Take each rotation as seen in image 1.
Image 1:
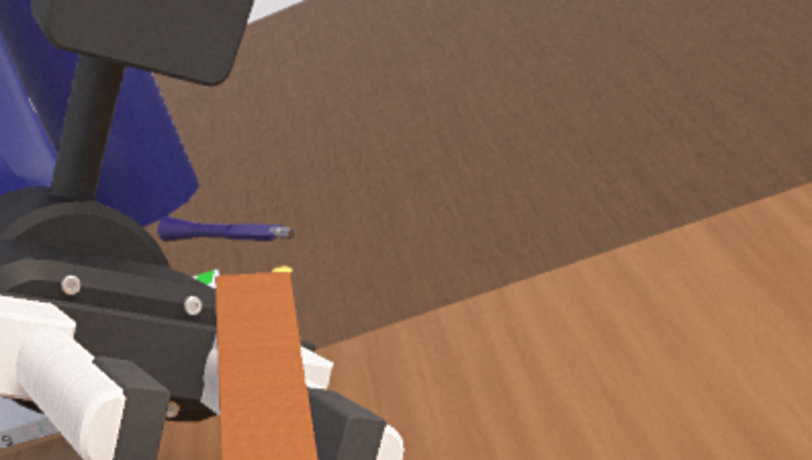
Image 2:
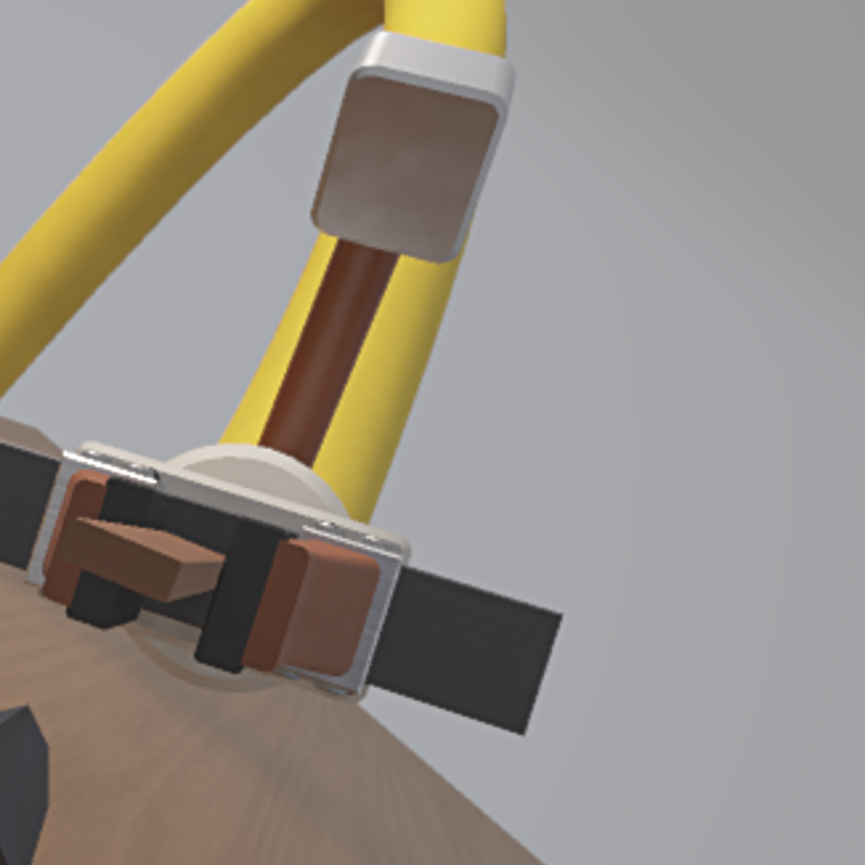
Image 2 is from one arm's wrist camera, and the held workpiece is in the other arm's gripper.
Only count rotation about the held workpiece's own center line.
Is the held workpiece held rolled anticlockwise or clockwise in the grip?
Anticlockwise

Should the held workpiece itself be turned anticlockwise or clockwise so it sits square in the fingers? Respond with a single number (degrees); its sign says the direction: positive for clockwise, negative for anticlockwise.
5
